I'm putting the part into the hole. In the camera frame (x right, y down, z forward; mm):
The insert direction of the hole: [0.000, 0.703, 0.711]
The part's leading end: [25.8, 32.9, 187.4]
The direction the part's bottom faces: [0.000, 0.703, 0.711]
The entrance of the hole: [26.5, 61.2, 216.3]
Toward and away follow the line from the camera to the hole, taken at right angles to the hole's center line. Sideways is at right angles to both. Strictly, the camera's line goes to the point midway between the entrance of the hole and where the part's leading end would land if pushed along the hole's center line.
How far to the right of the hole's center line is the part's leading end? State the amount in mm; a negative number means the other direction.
-0.6
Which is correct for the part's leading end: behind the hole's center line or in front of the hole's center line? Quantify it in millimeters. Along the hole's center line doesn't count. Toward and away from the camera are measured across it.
0.3 mm in front
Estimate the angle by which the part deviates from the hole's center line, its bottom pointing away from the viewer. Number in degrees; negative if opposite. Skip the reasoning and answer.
0
